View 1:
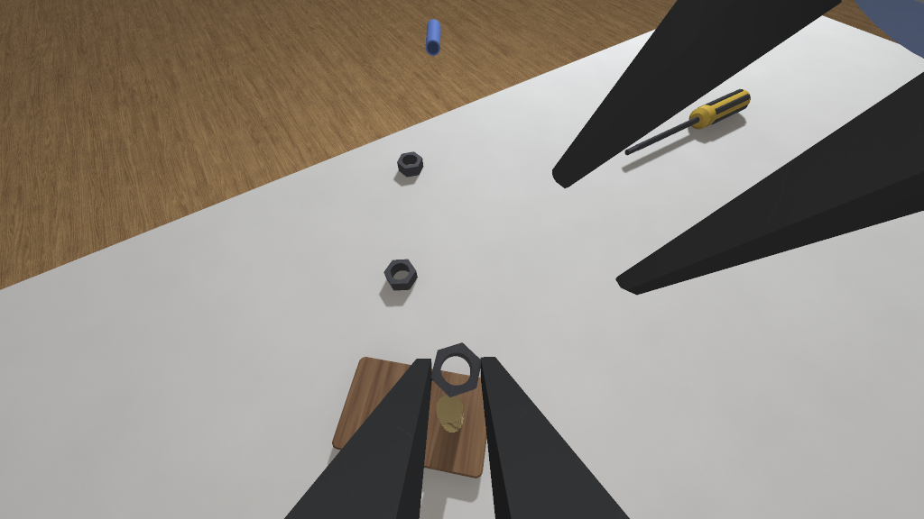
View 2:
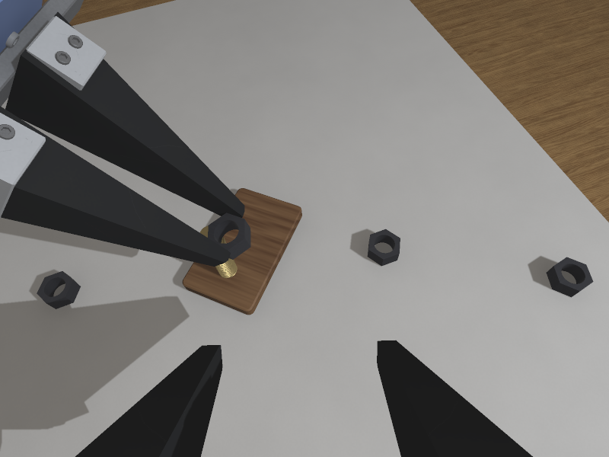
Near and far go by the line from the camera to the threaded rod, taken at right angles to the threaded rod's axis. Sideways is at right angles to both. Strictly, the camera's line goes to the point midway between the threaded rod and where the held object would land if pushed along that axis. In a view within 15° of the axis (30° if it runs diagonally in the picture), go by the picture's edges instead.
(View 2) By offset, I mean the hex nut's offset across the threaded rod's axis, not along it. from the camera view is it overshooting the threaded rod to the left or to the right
to the right
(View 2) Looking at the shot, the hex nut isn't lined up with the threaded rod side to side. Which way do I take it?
Left
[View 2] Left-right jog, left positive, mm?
7.9 mm
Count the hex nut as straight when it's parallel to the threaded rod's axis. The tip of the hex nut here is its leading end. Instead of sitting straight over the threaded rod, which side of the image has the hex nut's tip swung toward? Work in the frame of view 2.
Right
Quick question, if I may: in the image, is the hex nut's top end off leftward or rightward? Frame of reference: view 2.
It is off 8° leftward.
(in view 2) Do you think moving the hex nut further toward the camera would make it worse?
Yes
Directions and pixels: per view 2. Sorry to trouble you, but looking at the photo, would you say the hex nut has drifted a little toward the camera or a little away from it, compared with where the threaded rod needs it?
toward
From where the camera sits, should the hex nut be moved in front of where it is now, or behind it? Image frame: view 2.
behind
